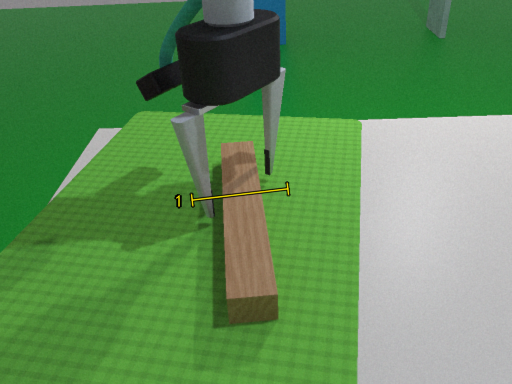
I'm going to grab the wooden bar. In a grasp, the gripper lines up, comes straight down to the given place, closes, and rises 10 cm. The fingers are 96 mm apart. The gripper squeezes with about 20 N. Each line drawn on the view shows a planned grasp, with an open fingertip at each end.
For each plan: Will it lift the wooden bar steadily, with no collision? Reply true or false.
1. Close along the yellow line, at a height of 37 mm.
false
